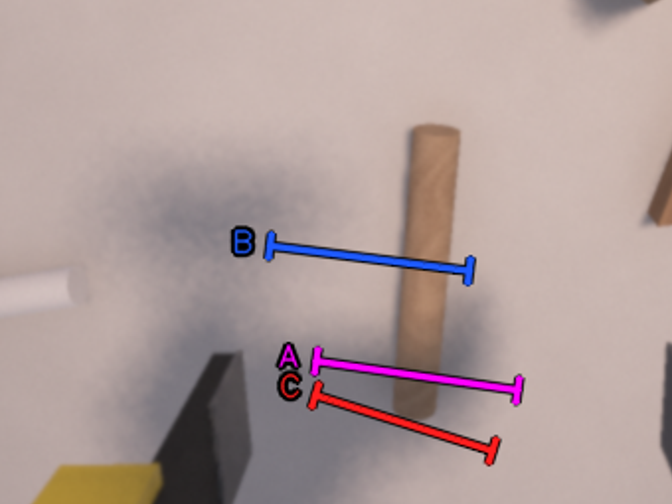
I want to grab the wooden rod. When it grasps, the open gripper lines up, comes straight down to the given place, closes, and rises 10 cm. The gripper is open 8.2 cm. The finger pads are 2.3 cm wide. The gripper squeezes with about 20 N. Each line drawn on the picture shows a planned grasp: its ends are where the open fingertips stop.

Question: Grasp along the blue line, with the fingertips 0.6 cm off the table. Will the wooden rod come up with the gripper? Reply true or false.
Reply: true
